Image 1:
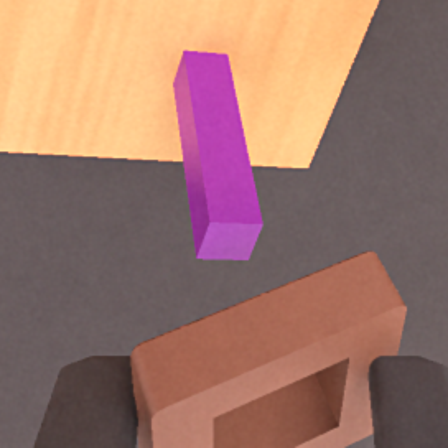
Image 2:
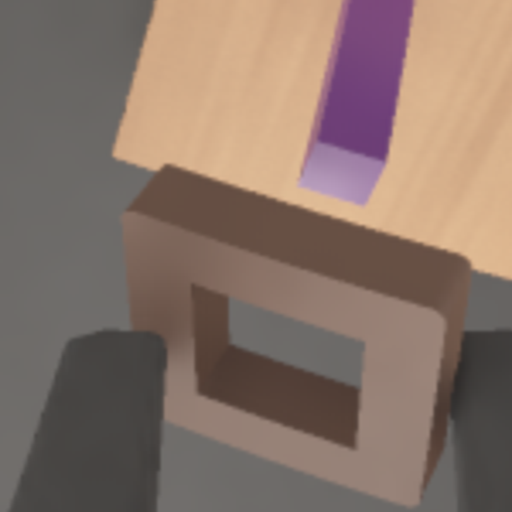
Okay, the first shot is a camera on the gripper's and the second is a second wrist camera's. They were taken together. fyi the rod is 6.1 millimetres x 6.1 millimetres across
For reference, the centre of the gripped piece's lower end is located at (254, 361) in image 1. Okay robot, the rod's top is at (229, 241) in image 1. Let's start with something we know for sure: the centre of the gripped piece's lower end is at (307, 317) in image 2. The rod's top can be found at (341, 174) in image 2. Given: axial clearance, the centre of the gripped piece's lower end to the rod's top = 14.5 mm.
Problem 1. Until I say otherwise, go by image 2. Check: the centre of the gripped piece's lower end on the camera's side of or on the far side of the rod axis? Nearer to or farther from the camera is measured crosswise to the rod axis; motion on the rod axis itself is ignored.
Far side

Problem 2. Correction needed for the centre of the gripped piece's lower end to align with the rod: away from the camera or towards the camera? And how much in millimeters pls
Towards, 1.3 mm

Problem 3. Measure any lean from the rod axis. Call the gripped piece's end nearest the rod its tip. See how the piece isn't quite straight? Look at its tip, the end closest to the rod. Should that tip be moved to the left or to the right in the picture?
Left

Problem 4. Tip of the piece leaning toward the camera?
No

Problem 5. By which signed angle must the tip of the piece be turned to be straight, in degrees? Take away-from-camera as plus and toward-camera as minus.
-2.4°

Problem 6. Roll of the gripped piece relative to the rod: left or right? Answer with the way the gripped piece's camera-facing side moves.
Left

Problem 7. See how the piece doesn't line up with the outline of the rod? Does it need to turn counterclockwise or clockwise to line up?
clockwise

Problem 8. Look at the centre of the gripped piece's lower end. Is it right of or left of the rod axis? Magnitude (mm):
Left, 0.2 mm

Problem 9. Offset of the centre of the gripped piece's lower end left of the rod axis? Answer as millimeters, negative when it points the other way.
0.2

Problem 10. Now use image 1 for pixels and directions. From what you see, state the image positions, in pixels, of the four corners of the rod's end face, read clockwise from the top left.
(209, 222), (263, 224), (248, 260), (196, 258)

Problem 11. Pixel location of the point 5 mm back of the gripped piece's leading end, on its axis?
(276, 412)

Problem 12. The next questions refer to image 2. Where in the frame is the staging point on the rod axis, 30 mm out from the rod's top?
(274, 476)

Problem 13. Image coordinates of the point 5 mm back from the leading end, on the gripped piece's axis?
(280, 361)

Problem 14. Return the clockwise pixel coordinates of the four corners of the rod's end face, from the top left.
(316, 141), (386, 162), (365, 207), (297, 186)

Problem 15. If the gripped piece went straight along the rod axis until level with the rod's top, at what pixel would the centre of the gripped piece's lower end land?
(337, 184)

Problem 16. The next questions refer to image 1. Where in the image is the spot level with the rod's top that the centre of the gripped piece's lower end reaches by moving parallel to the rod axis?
(232, 233)
